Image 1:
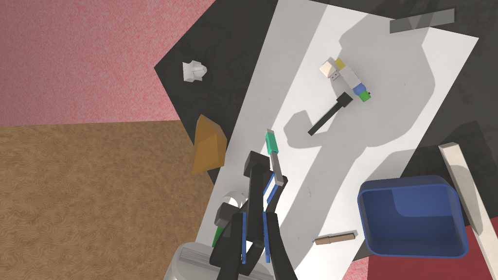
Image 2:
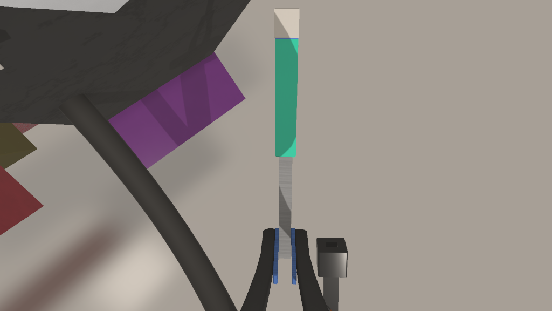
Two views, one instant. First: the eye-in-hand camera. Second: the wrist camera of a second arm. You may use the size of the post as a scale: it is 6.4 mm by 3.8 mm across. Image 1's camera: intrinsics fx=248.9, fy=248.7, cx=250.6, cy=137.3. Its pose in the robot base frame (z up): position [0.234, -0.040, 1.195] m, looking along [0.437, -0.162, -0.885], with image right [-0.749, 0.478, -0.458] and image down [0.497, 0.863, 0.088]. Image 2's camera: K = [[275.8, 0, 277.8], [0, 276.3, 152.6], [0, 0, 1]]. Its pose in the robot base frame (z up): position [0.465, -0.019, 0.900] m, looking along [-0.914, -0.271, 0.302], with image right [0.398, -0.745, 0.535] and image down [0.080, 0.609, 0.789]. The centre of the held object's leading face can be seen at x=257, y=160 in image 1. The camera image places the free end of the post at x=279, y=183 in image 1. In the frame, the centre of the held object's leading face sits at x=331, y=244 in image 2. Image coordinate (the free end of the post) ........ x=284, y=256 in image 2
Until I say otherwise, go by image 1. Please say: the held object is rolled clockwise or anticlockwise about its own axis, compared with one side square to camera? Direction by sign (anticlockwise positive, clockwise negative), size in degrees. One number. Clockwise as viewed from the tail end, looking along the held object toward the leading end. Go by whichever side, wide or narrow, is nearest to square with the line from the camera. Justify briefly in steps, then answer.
Across its leading end, its midline runs from x=247, y=157 to x=266, y=164
Square to the camera, that would run from x=246, y=160 to x=267, y=161
So it's rolled about 21° clockwise
So: -21
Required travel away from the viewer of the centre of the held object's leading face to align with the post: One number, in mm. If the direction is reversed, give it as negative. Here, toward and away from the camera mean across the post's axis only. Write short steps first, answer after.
Image 1: leading end at x=257, y=160, post at x=279, y=183
Image 2: leading end at x=331, y=244, post at x=284, y=256
Let g be the gap along the axis, d the offset away from image 1's camera, and s the offset to the right in image 1
s ≈ -16.3 mm
In image 1 it looks -21.7 mm out along the axis: 0.56 g + 0.83 d + 0.05 s = -21.7
In image 2 it looks -7.1 mm out along the axis: 0.78 g + 0.53 d - 0.34 s = -7.1
Solving: g = 1.6 mm, d = -26.3 mm
So: 26.3
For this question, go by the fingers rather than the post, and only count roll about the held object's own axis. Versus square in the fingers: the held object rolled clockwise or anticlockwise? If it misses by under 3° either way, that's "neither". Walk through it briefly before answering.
Across its leading end, its midline runs from x=247, y=157 to x=266, y=164
Square in the fingers, that would run from x=246, y=160 to x=267, y=160
So it's rolled about 24° clockwise
So: clockwise
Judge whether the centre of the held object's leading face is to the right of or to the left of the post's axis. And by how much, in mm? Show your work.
Leading end at x=257, y=160, post at x=279, y=183
Gap along the axis ≈ 1.6 mm
Pushed straight on, it lands at x=257, y=159
Its miss has a component of 19.0 px to the left
Scale that way ≈ 1.16 px/mm
Offset = 19.0 / 1.16 = 16.4 mm
So: 16.4 mm left
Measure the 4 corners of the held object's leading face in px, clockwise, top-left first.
x=250, y=150, x=270, y=157, x=263, y=171, x=244, y=164
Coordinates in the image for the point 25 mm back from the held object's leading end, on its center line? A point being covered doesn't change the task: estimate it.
x=256, y=176
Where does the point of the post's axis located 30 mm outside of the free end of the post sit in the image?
x=284, y=205
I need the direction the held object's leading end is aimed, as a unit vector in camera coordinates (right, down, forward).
[0.04, -0.39, 0.92]
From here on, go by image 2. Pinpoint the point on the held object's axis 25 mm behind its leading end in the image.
x=331, y=278
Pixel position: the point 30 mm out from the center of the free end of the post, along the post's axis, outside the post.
x=284, y=298
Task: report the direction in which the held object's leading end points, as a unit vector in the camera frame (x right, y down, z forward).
[-0.04, -0.95, -0.30]
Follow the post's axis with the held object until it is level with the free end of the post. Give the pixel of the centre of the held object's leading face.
x=331, y=242
